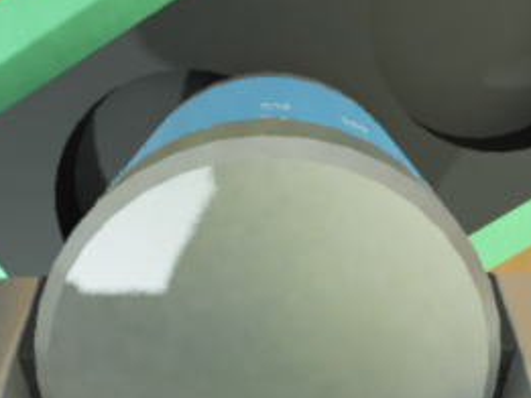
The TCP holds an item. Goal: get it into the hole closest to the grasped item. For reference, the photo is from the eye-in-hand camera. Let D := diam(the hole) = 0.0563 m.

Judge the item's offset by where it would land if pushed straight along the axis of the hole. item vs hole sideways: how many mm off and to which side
16 mm, right

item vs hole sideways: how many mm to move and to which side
16 mm, left

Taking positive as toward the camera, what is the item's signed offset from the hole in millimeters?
+4 mm

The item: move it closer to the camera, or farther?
Farther

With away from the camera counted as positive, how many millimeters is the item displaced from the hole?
-4 mm
